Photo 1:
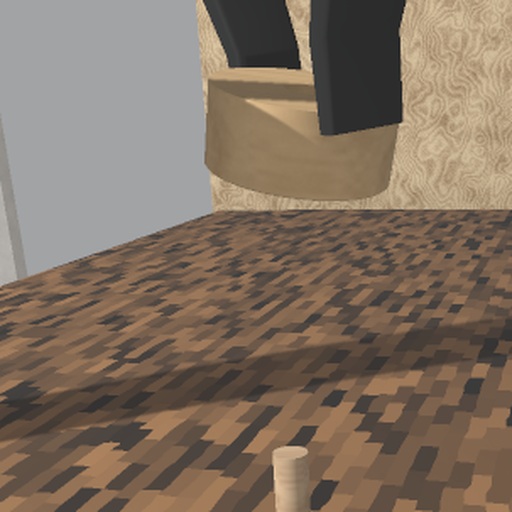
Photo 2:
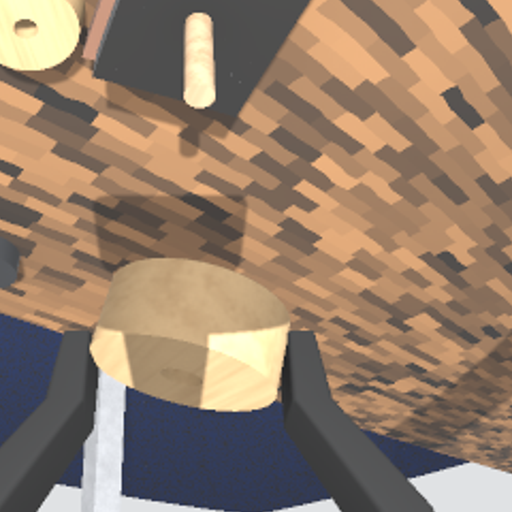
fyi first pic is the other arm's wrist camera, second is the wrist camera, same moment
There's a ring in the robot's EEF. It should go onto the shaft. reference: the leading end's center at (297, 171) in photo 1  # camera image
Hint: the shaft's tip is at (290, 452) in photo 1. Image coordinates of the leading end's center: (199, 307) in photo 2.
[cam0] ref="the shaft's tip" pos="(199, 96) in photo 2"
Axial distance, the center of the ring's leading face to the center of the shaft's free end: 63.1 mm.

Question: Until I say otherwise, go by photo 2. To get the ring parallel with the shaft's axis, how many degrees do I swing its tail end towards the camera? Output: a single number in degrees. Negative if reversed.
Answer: +4

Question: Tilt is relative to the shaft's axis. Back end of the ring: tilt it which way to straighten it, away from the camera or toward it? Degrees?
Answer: Toward the camera, 4°

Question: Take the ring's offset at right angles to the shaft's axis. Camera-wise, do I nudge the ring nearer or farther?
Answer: nearer

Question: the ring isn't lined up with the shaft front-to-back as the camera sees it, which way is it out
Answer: back, away from the camera
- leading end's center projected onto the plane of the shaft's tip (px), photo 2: (198, 109)
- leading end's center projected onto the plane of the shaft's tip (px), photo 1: (309, 449)
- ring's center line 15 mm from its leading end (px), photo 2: (183, 371)

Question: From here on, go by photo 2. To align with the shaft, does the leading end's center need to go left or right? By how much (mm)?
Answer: right, 1 mm
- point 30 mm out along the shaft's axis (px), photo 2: (200, 176)
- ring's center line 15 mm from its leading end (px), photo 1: (305, 95)

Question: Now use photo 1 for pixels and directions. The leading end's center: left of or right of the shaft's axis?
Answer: right

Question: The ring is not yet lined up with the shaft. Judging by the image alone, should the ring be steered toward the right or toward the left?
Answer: Toward the left
